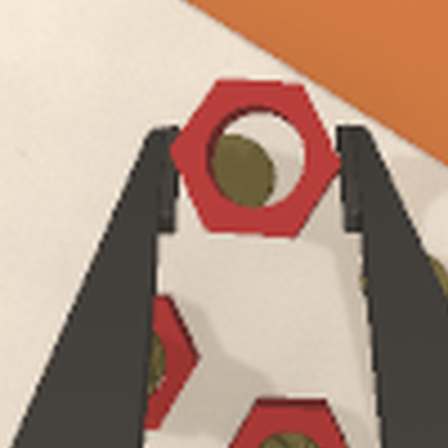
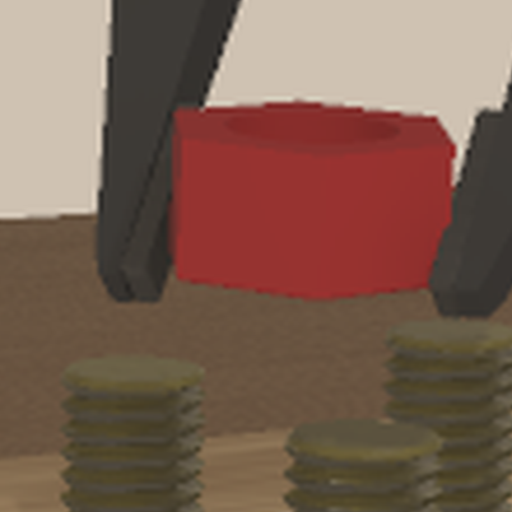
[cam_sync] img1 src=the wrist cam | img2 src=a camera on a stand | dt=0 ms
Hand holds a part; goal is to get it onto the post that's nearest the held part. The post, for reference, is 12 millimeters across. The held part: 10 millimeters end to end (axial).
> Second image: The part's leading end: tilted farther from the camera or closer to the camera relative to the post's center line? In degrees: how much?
Farther, 3°

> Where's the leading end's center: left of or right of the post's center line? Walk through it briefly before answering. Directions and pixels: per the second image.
Leading end at [304, 267], post at [364, 434]
Gap along the axis ≈ 12.2 mm
Pushed straight on, it lands at [299, 433]
Its miss has a component of 64.8 px left
Scale that way ≈ 13.64 px/mm
Offset = 64.8 / 13.64 = 4.8 mm
Answer: Left
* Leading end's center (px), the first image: [260, 161]
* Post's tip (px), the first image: [232, 175]
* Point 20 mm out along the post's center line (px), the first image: [224, 173]
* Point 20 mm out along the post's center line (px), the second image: [373, 160]
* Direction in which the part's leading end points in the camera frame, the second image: [-0.02, 0.94, 0.35]
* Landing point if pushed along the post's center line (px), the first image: [262, 163]
